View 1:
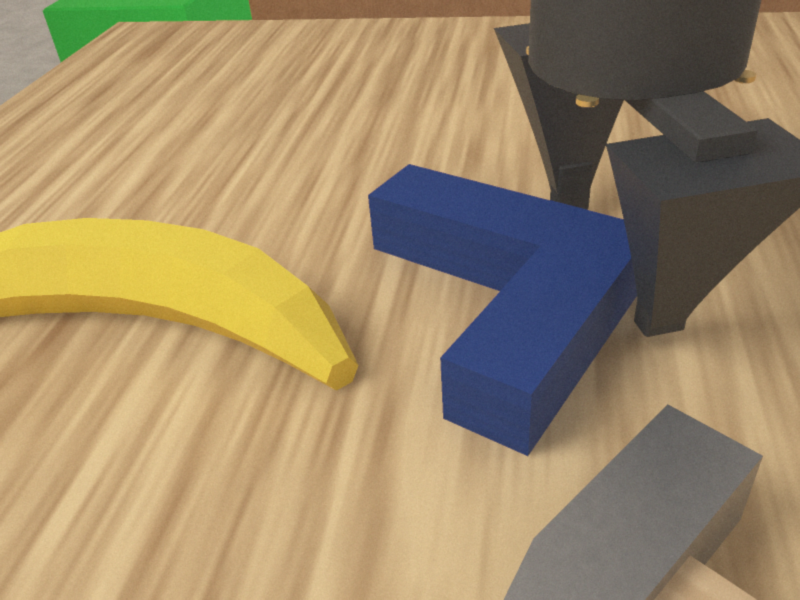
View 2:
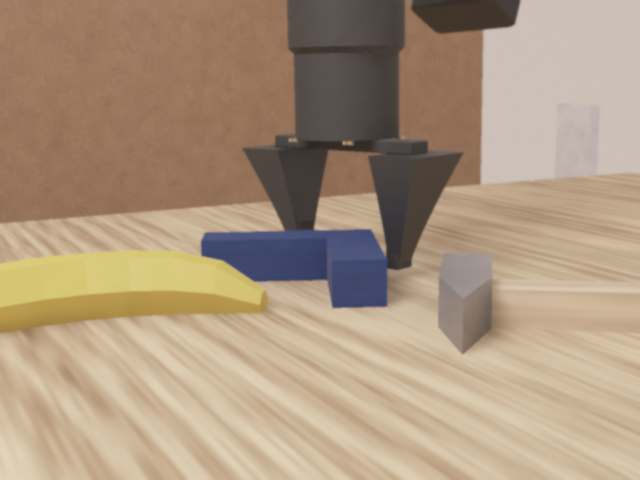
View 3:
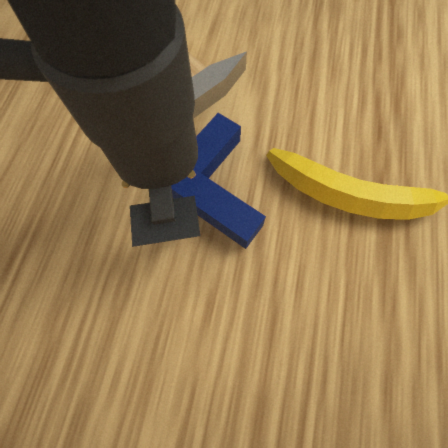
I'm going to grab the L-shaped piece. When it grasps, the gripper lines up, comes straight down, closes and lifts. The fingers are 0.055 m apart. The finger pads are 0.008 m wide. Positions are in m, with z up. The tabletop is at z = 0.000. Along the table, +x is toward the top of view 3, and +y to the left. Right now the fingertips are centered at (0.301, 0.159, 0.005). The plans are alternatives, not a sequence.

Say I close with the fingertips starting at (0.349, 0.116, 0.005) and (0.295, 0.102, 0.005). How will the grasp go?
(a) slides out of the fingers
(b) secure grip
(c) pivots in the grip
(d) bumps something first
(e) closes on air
d

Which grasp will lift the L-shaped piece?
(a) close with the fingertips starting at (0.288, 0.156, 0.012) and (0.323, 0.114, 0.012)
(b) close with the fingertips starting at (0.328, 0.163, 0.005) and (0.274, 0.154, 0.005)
(a)

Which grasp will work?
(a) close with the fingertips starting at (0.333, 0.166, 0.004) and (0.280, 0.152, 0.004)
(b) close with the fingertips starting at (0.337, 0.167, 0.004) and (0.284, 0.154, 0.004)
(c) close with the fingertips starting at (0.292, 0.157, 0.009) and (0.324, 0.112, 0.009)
(c)

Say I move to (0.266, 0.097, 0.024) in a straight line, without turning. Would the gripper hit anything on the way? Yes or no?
Yes

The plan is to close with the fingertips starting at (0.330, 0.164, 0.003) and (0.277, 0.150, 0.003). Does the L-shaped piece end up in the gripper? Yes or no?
No

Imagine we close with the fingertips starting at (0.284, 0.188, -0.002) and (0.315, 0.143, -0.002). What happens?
A finger hits the L-shaped piece on the way in.
